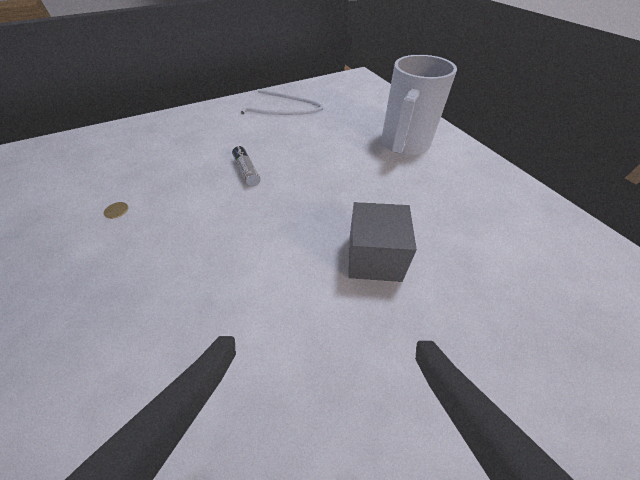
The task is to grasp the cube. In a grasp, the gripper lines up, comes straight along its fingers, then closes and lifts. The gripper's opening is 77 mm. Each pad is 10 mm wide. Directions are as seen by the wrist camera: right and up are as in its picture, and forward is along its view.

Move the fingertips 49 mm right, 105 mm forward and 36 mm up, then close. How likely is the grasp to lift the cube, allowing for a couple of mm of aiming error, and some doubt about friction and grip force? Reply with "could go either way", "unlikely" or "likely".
unlikely
